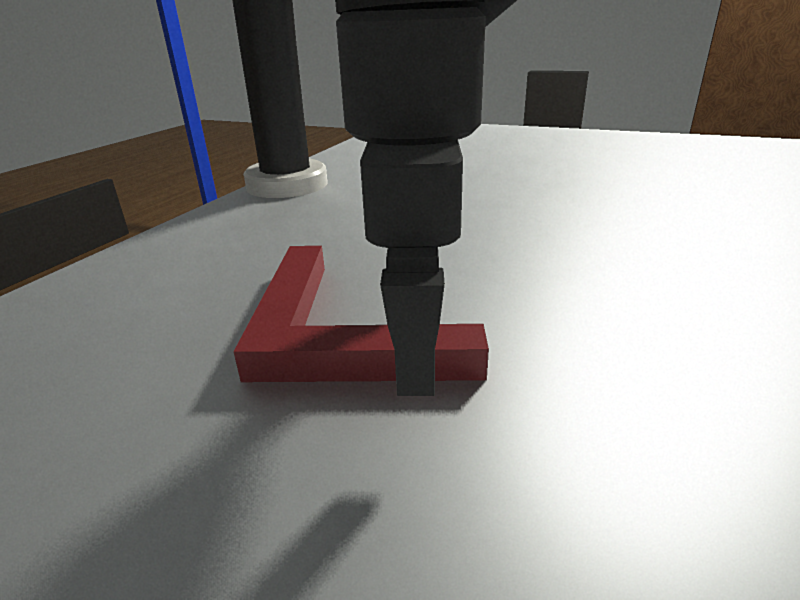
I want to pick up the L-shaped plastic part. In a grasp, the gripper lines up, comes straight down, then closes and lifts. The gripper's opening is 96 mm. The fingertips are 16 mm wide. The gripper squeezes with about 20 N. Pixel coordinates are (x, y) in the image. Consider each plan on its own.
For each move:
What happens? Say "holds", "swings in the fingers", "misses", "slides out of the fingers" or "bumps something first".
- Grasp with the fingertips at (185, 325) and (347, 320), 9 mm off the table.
holds
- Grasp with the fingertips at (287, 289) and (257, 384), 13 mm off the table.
bumps something first
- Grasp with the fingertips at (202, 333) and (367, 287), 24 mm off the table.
misses
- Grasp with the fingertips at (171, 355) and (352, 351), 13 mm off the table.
bumps something first
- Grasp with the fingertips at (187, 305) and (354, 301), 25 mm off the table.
misses
